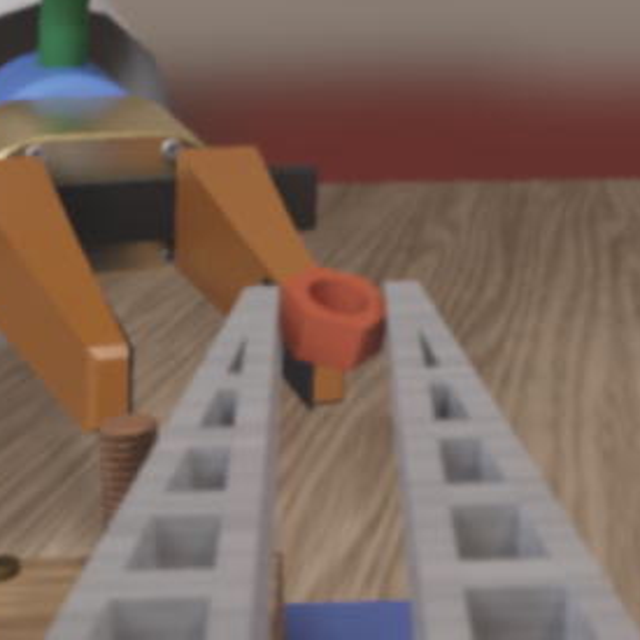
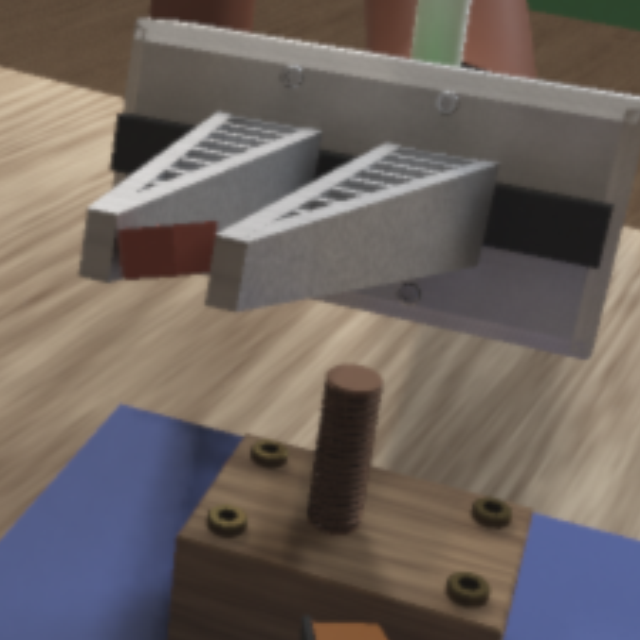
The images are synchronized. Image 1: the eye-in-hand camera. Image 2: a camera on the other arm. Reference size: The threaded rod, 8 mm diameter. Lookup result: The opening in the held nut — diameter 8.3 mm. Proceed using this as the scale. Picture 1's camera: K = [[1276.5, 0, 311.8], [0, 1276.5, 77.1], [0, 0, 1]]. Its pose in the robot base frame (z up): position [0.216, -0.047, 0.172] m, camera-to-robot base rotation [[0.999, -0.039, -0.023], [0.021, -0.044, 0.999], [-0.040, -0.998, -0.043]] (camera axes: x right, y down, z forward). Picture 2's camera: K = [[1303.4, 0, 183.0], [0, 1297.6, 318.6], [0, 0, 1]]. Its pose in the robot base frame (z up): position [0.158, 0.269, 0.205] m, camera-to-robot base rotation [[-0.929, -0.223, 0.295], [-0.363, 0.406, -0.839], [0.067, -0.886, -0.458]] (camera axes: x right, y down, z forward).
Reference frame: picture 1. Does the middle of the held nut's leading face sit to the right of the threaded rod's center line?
Yes

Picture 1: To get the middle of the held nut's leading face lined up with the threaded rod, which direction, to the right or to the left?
Left

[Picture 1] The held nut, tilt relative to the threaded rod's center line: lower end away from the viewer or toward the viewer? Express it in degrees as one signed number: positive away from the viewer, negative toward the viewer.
20

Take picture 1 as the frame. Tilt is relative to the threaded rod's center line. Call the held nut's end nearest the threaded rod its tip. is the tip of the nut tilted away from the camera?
yes

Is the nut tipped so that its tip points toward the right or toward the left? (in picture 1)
Its tip points toward the left.

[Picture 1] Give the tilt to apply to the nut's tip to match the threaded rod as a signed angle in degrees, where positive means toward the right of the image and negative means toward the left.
+14°
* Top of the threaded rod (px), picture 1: (128,421)
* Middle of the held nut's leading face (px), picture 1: (325,339)
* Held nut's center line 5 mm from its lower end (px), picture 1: (335,308)
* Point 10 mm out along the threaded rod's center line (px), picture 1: (124,346)
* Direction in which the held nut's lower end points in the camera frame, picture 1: [-0.24, 0.90, 0.35]
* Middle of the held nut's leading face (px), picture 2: (170,275)
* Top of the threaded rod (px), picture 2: (354,377)
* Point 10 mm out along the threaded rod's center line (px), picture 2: (364,310)
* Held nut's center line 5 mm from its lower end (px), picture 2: (167,238)
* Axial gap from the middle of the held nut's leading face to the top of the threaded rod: 9.6 mm
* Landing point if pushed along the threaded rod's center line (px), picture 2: (166,337)
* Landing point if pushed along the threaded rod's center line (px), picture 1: (328,411)
